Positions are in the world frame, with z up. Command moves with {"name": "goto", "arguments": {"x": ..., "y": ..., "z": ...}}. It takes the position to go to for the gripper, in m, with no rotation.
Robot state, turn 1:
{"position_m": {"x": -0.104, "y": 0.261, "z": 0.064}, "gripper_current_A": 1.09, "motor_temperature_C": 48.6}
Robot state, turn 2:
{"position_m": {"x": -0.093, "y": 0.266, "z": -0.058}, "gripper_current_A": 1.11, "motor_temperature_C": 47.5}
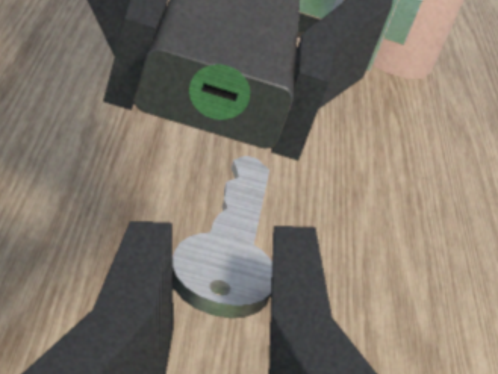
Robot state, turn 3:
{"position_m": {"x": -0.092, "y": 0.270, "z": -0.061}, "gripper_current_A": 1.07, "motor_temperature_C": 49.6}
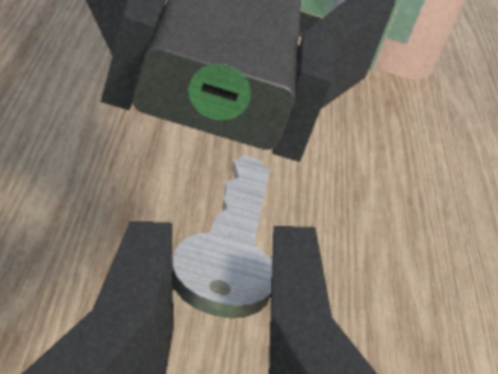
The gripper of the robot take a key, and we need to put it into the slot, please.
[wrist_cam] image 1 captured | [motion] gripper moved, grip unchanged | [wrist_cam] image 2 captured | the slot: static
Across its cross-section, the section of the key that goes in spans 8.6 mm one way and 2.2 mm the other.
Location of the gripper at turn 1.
{"x": -0.104, "y": 0.261, "z": 0.064}
